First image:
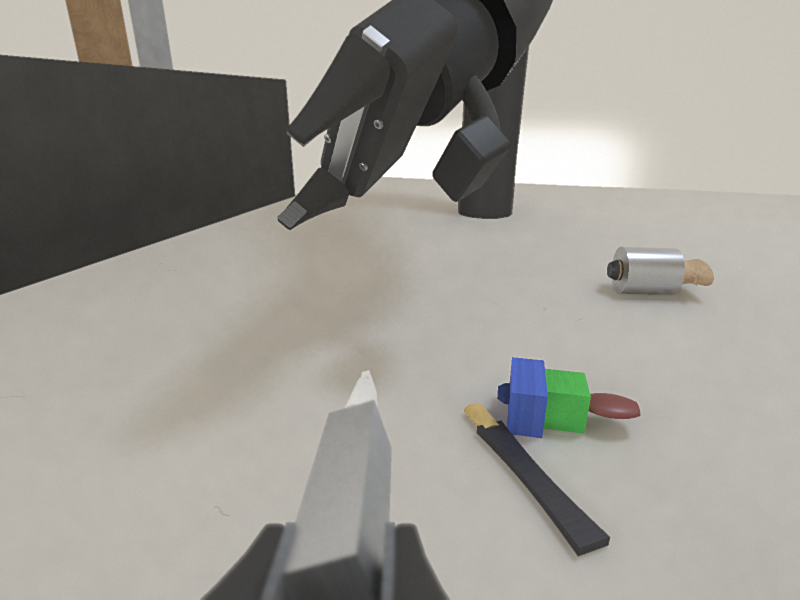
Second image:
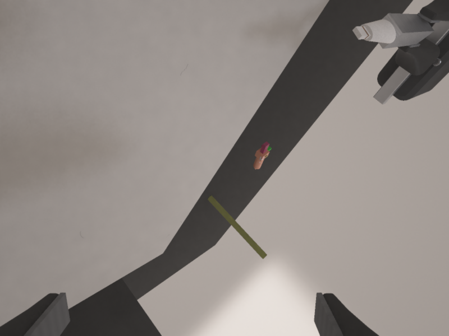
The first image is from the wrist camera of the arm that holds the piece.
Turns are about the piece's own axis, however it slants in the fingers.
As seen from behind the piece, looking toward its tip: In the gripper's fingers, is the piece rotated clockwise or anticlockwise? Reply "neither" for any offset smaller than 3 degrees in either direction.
Anticlockwise
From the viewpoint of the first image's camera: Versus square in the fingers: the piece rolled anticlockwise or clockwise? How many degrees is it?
Anticlockwise, 18 degrees
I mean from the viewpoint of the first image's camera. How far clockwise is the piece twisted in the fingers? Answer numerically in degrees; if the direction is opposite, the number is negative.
-18
